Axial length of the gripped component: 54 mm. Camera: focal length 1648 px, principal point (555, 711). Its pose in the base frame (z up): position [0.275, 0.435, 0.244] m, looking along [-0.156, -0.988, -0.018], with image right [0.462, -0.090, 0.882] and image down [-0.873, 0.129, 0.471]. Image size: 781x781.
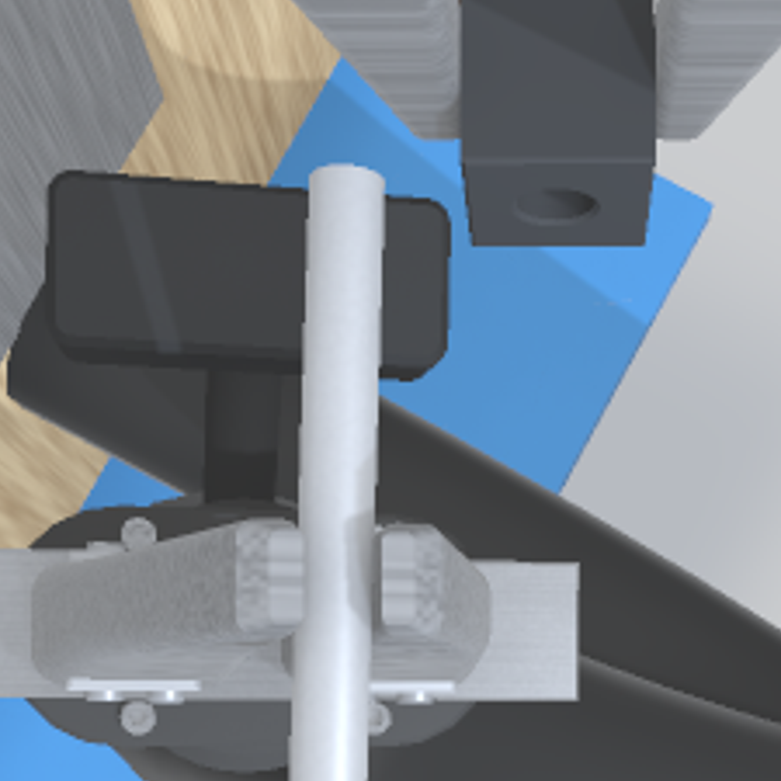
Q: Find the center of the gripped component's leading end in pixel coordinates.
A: (347, 180)
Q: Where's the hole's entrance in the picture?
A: (555, 208)
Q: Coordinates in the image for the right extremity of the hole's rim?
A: (594, 209)
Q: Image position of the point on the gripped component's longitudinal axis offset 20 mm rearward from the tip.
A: (339, 427)
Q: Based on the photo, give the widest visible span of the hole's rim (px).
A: 78
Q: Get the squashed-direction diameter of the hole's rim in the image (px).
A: 33
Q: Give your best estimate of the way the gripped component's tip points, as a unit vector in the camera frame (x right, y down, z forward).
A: [0.02, -1.00, 0.09]
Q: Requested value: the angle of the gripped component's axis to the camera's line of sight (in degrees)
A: 67
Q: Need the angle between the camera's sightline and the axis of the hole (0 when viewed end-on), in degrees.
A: 66
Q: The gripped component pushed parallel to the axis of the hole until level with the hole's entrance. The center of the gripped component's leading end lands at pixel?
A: (347, 154)
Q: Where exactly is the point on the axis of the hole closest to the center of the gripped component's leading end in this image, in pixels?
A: (555, 232)
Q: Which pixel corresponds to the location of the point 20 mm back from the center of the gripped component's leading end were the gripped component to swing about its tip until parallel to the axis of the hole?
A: (343, 425)
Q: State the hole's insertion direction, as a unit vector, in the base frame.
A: [0.85, -0.24, -0.47]
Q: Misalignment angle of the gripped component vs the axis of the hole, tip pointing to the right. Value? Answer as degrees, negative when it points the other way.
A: 1
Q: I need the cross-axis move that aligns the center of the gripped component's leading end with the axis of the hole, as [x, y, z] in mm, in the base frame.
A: [5.0, -11.4, 15.0]
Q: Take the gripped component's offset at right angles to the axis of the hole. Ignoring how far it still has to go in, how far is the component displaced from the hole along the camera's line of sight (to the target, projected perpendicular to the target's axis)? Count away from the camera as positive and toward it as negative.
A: -9.2 mm
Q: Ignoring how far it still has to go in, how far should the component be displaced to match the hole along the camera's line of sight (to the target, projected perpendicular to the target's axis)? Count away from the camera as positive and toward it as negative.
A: +9.2 mm
